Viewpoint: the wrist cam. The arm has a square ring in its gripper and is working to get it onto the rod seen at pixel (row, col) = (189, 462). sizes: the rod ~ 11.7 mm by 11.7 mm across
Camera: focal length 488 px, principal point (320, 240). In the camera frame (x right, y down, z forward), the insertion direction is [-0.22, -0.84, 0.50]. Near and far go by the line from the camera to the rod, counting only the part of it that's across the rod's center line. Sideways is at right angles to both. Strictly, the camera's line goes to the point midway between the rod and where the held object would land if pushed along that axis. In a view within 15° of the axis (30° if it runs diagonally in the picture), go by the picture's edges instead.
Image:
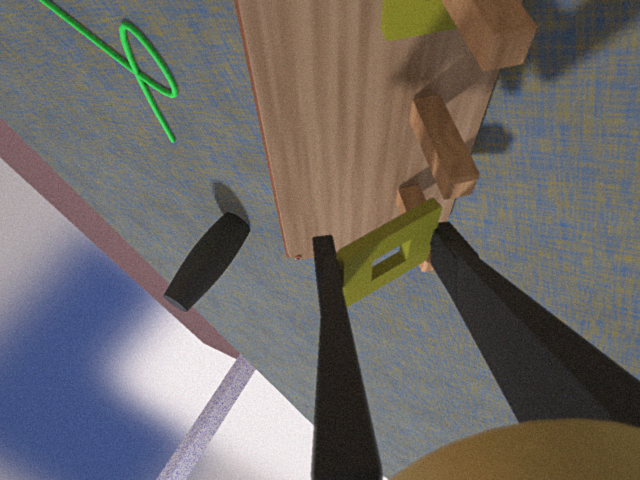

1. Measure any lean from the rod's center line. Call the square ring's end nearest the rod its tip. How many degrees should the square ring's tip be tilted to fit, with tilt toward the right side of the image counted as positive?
17°
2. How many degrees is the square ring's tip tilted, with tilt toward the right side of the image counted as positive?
-17°
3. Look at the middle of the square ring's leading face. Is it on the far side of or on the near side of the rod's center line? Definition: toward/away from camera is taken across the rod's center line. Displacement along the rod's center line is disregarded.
far side
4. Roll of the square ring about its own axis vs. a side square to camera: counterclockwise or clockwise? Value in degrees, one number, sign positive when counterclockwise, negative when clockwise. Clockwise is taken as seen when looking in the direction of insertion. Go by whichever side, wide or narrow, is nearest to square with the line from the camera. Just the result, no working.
-20
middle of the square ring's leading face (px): (382, 251)
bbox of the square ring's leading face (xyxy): [335, 195, 434, 299]
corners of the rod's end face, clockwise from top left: (453, 184), (477, 179), (471, 194), (448, 199)
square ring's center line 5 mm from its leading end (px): (390, 260)
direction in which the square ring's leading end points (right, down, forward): [-0.52, -0.73, 0.45]
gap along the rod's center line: 7.1 mm
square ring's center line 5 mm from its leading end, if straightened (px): (386, 261)
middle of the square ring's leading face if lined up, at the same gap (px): (469, 204)
